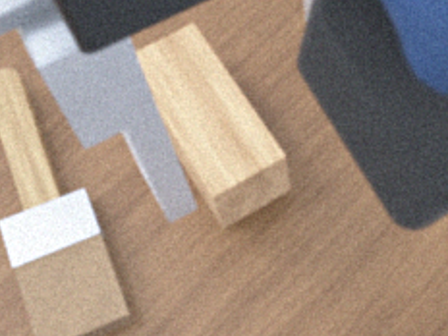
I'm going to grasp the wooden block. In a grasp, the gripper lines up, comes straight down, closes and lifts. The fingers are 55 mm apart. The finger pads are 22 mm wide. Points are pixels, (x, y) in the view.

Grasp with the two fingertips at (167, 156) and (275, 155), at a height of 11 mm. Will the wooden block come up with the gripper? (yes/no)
no
